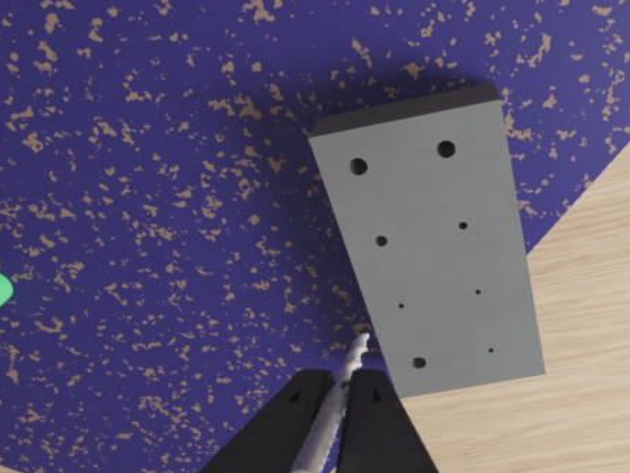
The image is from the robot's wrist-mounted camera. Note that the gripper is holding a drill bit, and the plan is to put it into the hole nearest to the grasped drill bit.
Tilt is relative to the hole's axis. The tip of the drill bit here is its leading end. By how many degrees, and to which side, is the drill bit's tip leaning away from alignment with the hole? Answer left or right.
5 degrees, right

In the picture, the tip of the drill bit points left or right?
right

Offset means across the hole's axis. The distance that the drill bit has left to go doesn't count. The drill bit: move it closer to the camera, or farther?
Farther

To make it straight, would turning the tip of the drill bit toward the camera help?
Yes

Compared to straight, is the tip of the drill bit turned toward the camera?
No

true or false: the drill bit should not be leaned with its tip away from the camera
true
